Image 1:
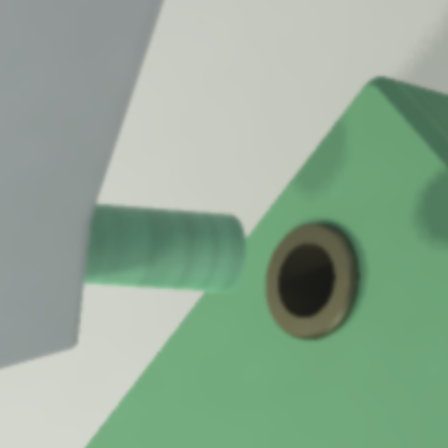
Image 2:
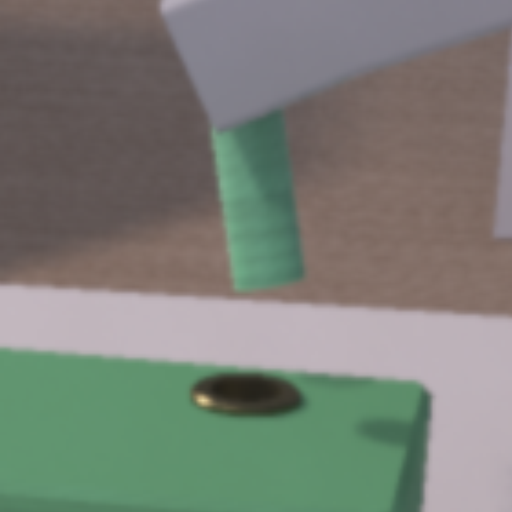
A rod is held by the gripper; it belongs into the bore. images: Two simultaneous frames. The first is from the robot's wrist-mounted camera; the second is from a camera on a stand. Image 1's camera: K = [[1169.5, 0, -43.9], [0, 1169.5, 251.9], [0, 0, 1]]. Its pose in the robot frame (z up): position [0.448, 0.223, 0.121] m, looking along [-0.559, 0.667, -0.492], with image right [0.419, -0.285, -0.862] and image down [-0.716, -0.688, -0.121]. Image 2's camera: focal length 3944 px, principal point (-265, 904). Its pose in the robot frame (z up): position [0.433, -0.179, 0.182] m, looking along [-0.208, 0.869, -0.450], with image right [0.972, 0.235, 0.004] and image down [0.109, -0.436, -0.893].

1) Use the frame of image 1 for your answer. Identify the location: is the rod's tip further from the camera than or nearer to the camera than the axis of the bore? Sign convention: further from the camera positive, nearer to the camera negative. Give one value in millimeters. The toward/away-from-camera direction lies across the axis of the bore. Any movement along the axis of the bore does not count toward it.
-1

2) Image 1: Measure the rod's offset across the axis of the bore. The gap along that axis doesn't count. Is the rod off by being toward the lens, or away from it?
Toward the lens, 1 mm.

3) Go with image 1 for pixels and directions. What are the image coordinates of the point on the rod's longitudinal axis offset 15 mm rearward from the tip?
(103, 244)

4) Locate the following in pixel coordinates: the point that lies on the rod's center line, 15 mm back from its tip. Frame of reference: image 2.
(253, 164)

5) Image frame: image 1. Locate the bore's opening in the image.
(305, 280)

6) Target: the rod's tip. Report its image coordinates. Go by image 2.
(270, 282)

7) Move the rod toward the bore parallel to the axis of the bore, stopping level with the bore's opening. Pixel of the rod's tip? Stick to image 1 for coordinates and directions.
(316, 267)

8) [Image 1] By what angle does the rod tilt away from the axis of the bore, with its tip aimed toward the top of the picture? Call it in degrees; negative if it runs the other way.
4.5

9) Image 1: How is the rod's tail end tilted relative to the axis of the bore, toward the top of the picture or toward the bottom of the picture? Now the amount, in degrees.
Down, 4.5°

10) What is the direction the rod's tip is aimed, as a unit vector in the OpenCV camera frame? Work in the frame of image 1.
[0.97, 0.06, 0.25]

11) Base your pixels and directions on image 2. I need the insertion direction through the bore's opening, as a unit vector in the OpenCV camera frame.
[0.00, 0.89, 0.45]

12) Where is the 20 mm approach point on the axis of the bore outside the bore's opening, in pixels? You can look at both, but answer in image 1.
(178, 261)

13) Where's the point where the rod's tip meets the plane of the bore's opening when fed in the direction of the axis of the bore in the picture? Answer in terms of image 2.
(263, 390)

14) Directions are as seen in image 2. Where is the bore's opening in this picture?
(246, 389)

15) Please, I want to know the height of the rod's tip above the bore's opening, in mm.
14 mm

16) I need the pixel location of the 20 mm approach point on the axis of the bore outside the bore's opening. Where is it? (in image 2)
(256, 237)

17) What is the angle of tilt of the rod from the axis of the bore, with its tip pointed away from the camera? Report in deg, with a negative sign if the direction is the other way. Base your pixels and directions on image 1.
-14.8

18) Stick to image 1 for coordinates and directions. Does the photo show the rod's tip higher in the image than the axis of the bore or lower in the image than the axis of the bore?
Higher

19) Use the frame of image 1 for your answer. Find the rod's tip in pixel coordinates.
(226, 253)

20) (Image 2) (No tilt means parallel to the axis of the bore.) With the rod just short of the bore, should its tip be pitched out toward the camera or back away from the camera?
Back away from the camera

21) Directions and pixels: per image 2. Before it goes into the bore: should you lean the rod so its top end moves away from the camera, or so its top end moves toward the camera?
toward
